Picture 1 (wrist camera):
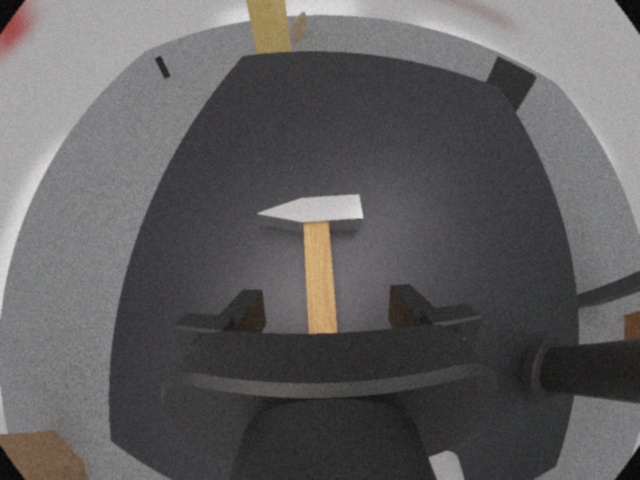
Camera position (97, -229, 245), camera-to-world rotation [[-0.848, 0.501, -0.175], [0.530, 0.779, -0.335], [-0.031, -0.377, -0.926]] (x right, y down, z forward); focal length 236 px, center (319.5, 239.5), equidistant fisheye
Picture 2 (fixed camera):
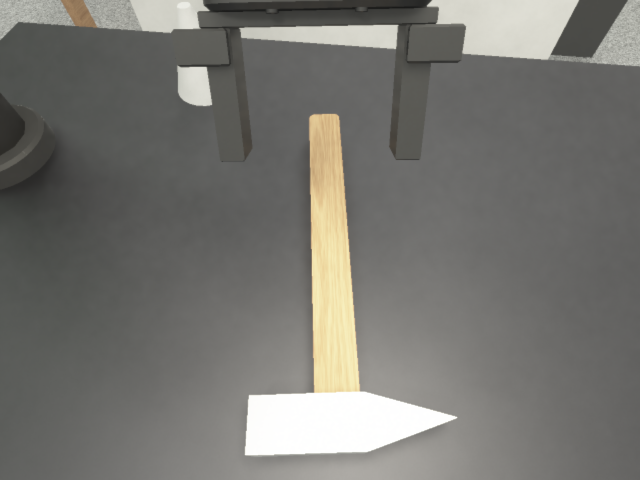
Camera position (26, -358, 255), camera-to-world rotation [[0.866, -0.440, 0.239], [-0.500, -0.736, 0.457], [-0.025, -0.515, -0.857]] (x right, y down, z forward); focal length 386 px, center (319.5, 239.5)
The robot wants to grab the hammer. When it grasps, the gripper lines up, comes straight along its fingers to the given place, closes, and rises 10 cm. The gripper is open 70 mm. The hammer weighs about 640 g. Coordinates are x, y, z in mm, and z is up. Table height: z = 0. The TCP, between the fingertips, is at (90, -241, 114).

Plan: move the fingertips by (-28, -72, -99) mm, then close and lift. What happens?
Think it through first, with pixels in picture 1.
Open fingertips: (279, 244) and (345, 242)
Their height above the table: 15 mm
Way in: clear.
The fingers overlap it by 13 mm from their tips.
Width at the pads: 26 mm
Once gripped, the pads press on it head-on.
Weight: about 640 g
Center of mass: (319, 227)
The pads can hold that.
Answer: It's held firmly, and lifts cleanly.

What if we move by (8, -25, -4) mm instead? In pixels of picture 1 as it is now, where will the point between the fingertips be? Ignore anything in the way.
(292, 278)

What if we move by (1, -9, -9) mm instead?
(317, 294)

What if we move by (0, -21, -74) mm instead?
(313, 294)

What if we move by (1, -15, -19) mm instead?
(312, 289)
